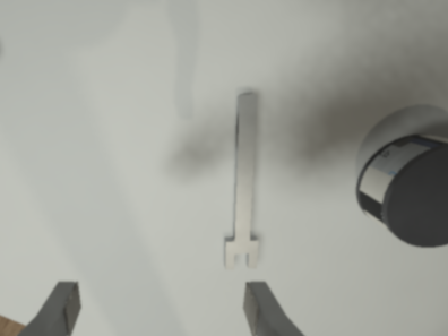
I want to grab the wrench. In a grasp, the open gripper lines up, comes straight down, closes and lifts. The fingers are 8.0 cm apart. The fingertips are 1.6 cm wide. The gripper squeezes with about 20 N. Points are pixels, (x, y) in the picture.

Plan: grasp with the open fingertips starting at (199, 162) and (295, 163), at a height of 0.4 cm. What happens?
It's held firmly, and lifts cleanly.
